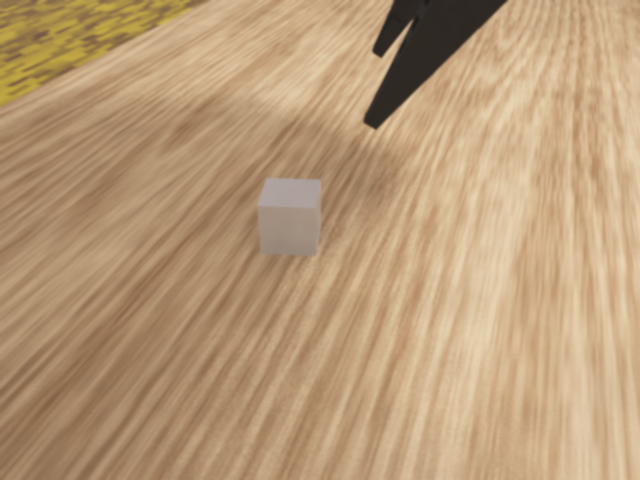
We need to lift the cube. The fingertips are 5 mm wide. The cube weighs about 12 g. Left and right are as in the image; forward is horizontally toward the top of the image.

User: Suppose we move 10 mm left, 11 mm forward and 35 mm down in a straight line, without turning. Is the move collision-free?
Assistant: Yes.
